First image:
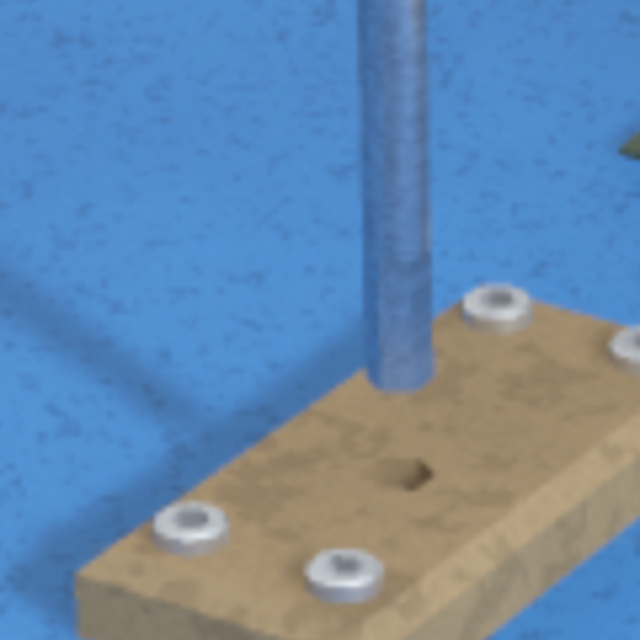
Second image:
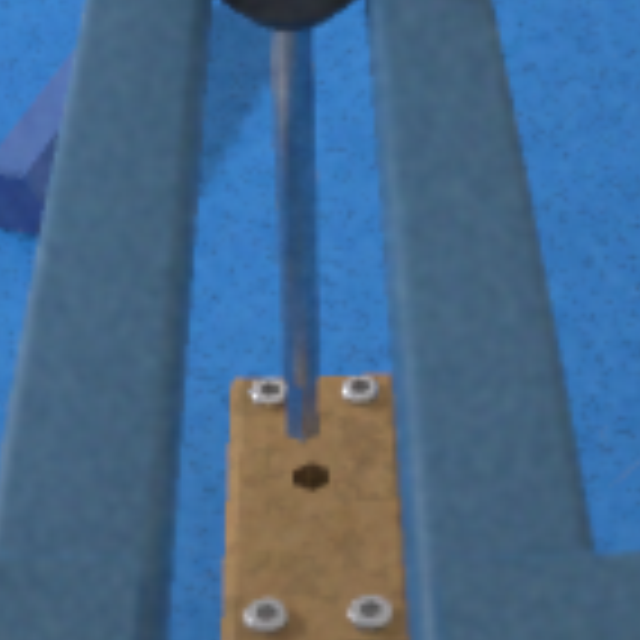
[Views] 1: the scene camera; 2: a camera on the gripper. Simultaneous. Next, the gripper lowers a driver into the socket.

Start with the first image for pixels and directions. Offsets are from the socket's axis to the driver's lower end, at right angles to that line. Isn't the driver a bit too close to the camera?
Yes
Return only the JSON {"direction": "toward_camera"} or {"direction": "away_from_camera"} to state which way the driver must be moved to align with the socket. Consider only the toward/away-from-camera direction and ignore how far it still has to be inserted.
{"direction": "away_from_camera"}
